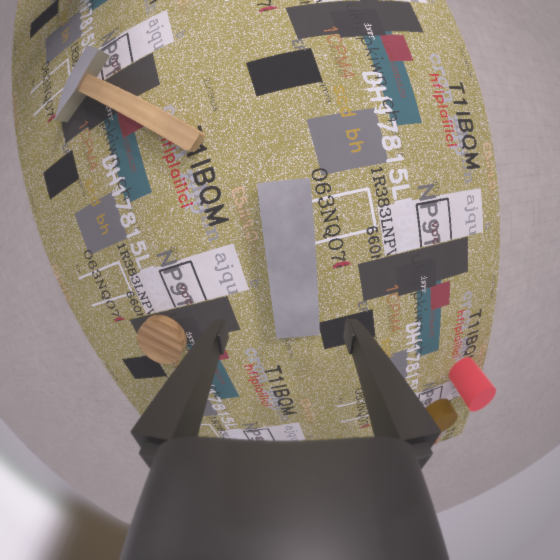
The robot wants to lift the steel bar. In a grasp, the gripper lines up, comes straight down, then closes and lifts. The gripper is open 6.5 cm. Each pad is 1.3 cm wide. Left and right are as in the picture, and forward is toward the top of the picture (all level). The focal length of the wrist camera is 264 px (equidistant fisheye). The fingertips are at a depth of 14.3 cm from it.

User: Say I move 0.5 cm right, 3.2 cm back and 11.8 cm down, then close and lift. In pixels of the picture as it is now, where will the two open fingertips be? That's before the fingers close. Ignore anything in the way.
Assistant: [258, 291] and [323, 290]

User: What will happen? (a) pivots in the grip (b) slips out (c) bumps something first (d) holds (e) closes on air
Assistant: a

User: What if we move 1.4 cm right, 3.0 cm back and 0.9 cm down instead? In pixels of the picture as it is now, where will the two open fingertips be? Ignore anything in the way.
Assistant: [256, 360] and [356, 358]

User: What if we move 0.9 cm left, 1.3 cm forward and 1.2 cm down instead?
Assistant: [214, 298] and [326, 298]
